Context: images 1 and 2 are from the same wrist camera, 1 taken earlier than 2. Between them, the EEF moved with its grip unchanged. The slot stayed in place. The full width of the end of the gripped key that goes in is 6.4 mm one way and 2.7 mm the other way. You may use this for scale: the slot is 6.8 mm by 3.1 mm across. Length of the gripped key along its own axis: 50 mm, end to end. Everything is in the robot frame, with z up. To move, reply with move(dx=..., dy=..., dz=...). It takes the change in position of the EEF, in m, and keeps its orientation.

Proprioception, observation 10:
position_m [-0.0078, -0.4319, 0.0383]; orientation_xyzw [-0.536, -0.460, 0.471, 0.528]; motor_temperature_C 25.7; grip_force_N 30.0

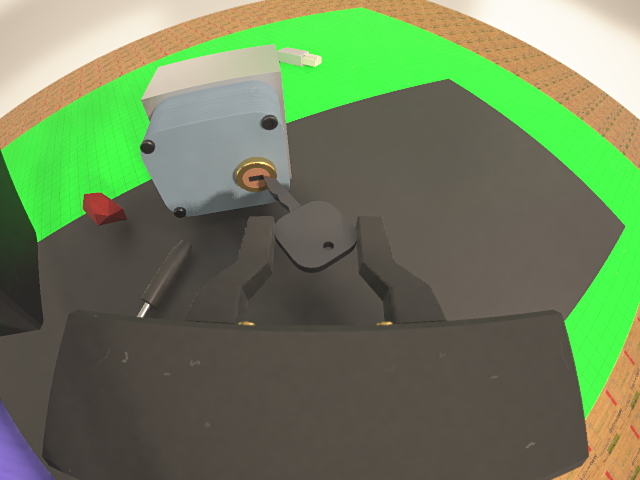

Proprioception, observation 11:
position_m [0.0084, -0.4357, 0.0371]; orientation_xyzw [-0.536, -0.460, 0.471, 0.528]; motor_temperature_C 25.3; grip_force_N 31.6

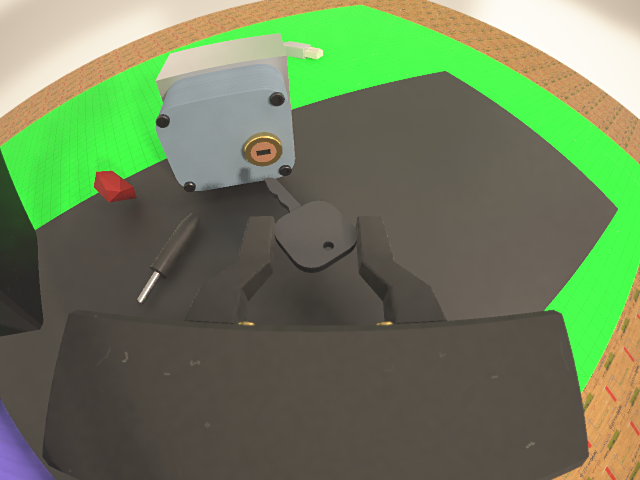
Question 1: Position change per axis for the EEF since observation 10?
[0.0162, -0.0038, -0.0012]

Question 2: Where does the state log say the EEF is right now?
[0.0084, -0.4357, 0.0371]

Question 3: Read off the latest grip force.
31.6 N

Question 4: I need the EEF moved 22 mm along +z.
move(dx=0.0000, dy=0.0000, dz=0.0220)
